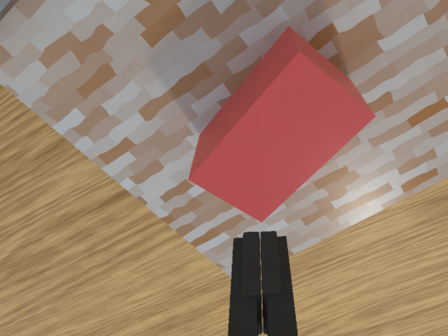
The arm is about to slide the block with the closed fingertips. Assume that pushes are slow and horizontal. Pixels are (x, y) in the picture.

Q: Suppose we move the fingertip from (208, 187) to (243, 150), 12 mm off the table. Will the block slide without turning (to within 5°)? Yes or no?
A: Yes
